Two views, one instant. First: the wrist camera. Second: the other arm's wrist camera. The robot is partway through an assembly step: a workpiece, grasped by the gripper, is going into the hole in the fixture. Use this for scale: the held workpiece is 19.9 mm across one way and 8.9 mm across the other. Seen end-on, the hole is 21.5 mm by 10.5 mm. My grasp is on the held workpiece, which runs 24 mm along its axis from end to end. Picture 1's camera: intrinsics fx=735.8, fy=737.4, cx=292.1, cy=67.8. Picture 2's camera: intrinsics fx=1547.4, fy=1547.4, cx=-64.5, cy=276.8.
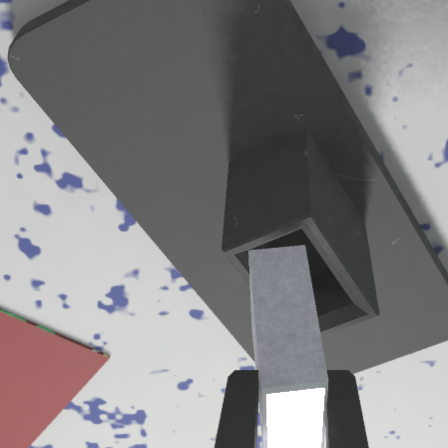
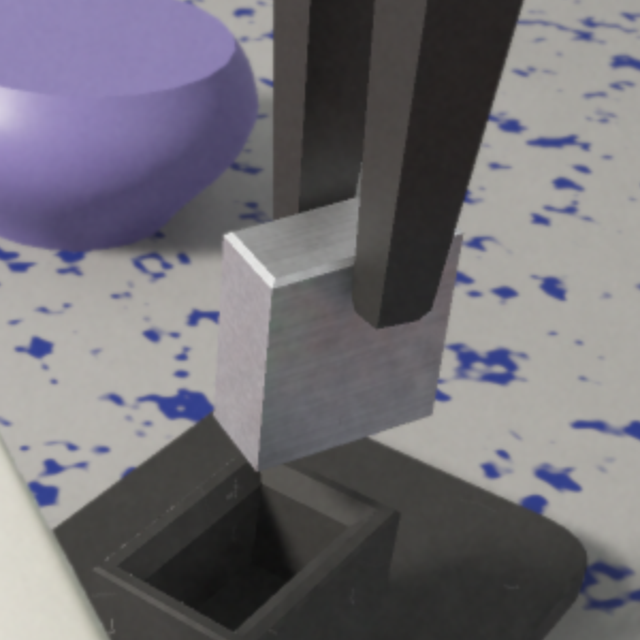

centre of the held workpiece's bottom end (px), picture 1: (276, 284)
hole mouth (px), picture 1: (303, 285)
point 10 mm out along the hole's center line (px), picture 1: (305, 329)
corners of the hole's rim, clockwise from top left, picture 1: (249, 257), (302, 236), (354, 311), (304, 330)
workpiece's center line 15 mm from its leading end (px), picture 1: (287, 368)
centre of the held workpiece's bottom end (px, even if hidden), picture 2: (321, 419)
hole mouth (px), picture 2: (250, 537)
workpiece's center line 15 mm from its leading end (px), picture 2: (334, 304)
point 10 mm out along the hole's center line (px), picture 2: (261, 457)
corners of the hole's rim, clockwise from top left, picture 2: (144, 565), (264, 468), (351, 511), (235, 616)
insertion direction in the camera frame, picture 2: [-0.01, 0.87, 0.50]
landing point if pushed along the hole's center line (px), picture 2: (310, 489)
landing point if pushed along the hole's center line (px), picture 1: (276, 245)
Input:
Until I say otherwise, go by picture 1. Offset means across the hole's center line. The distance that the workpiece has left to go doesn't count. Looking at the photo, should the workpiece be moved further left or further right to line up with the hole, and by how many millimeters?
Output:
Further right, 5 mm
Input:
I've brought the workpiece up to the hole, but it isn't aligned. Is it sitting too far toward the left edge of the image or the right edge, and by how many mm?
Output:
The left edge, 5 mm
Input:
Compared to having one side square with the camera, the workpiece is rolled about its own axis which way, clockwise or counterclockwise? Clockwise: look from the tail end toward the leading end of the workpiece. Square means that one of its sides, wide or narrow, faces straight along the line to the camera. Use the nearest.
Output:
clockwise
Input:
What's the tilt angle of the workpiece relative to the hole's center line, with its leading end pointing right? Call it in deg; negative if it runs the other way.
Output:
-5.6
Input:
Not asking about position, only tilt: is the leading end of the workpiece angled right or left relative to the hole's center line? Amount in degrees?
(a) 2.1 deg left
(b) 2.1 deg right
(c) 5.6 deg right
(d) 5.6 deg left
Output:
d
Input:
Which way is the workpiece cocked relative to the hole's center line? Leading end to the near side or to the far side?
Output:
near side
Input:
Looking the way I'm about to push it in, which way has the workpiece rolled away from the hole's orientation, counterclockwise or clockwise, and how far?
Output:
Clockwise, 27.5°.
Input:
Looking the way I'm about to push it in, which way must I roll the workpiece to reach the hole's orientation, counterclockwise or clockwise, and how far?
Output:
Counterclockwise, 27.5°.
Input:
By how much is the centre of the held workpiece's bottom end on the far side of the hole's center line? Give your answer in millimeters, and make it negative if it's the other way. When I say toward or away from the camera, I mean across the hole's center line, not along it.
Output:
-10
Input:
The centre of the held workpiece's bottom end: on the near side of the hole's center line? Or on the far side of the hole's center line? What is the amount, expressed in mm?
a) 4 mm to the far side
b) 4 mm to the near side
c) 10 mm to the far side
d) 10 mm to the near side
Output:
d
